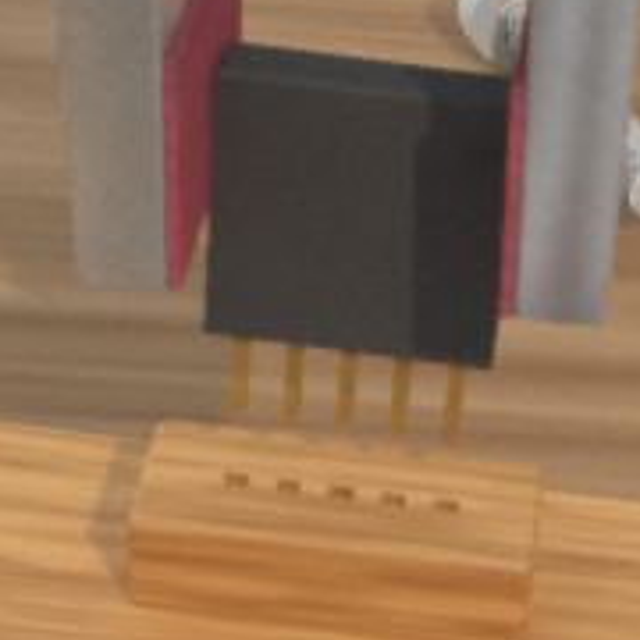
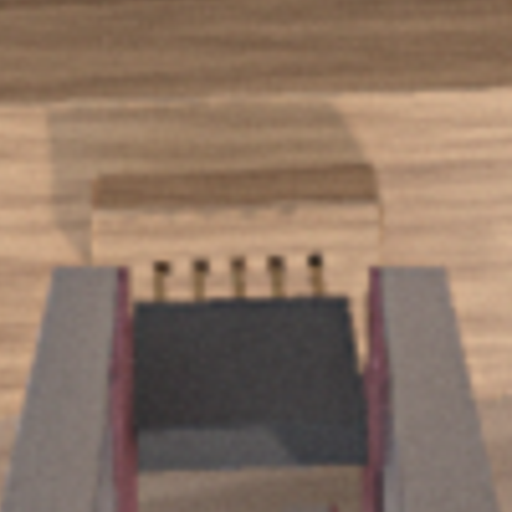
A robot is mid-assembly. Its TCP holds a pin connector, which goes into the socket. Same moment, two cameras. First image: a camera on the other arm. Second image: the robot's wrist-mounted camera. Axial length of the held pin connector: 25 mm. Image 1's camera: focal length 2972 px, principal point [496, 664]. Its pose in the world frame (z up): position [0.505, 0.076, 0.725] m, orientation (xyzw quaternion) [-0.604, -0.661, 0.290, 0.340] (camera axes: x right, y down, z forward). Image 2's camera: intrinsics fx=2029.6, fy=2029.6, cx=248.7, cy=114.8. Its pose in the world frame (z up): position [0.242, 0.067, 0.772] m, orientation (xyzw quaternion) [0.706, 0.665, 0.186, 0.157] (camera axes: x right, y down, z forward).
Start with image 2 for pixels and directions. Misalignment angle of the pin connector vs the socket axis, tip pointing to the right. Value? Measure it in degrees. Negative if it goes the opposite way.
0
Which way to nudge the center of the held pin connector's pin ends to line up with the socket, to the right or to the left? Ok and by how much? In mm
0.2 mm right
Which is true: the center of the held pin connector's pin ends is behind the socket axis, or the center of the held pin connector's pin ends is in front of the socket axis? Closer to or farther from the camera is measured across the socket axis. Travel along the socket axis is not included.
In front
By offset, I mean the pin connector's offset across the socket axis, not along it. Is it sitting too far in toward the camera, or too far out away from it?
Too far in toward the camera
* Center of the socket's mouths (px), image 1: [342, 490]
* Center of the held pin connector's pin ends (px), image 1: [344, 427]
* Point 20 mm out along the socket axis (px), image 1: [363, 223]
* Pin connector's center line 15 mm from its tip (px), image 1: [360, 225]
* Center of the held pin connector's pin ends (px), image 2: [237, 274]
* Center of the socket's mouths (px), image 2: [238, 265]
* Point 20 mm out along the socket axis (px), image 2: [250, 394]
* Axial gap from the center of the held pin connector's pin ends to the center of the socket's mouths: 3.9 mm
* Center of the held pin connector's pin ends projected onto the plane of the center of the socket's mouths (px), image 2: [235, 250]
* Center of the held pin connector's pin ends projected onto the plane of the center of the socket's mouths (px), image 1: [340, 476]
